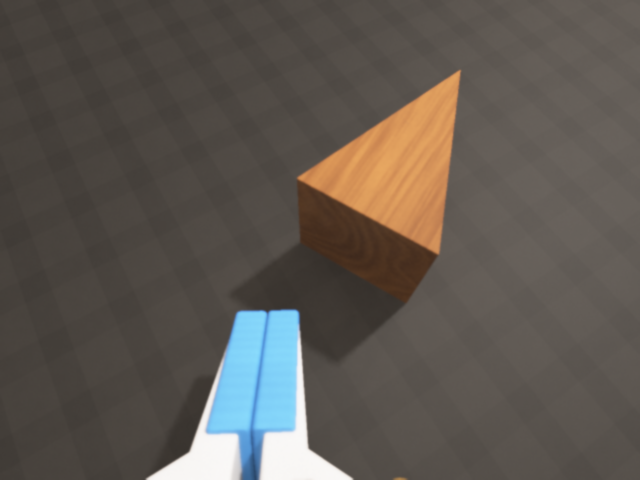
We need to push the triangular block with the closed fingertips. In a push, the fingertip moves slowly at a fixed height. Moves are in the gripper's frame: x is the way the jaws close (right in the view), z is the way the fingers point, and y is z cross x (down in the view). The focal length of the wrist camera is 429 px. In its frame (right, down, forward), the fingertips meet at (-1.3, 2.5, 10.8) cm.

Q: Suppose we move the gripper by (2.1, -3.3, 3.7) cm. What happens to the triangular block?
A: It slides, and turns clockwise by about 45° (seen from above).

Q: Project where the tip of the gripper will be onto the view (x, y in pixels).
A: (343, 175)

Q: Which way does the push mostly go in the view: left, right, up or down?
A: up

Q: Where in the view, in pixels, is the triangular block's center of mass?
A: (389, 198)

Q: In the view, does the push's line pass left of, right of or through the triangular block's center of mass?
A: Left of it
